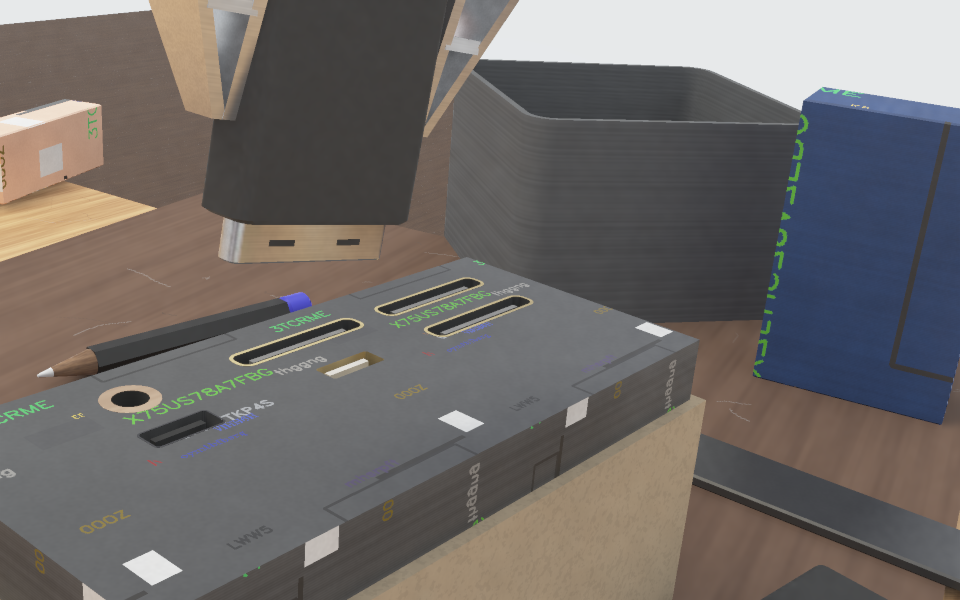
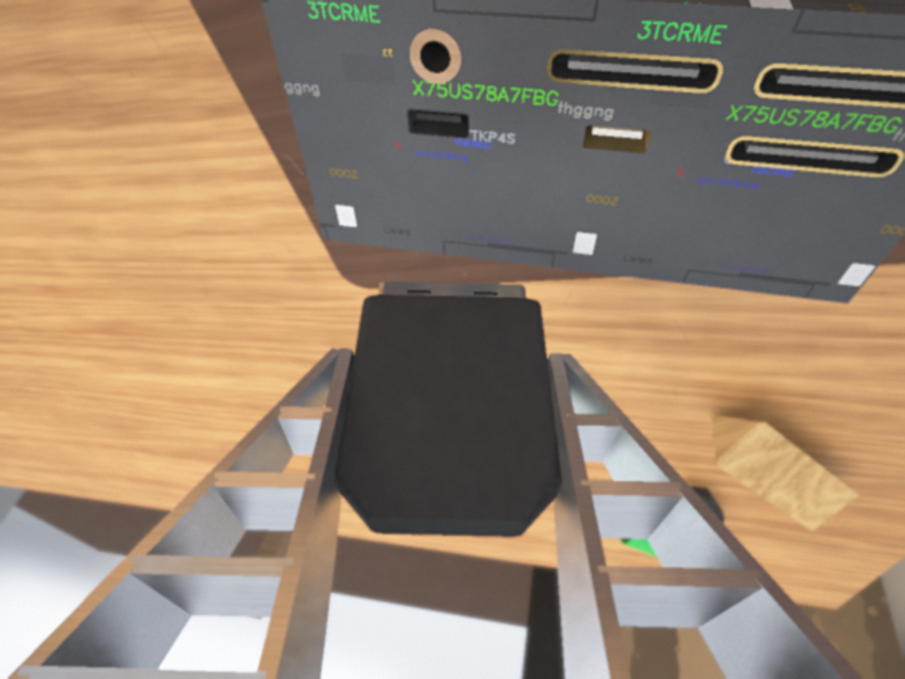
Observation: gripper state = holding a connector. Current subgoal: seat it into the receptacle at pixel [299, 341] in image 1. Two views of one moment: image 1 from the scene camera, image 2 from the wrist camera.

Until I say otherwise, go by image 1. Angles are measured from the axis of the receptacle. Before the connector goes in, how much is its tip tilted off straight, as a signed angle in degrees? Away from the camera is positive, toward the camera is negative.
-7.5°

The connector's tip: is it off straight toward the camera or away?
Toward, by 7.5°.

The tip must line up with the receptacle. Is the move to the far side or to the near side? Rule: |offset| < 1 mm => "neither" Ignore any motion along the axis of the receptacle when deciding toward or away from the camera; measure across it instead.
Far side

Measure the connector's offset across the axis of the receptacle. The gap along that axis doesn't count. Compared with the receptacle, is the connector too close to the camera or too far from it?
Too close

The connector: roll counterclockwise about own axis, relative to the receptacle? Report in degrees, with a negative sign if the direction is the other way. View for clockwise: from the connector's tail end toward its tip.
-1.9

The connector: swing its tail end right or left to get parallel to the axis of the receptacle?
Left

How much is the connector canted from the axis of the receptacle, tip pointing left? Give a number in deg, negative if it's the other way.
7.3
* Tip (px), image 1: (303, 258)
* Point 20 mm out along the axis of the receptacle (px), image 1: (302, 238)
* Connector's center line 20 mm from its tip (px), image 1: (325, 120)
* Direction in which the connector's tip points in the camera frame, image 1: [-0.19, 0.96, 0.22]
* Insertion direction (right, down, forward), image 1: [-0.08, 0.93, 0.36]
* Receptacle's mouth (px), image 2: (632, 71)
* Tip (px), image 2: (452, 289)
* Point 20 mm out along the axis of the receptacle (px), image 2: (632, 129)
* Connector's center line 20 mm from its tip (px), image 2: (450, 371)
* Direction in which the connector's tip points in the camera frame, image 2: [0.02, -0.78, 0.63]
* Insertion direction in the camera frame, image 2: [0.20, -0.77, 0.61]
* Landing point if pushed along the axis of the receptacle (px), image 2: (478, 194)
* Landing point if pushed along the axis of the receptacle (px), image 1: (297, 448)

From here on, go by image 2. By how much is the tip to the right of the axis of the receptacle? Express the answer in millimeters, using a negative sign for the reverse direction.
-26.3
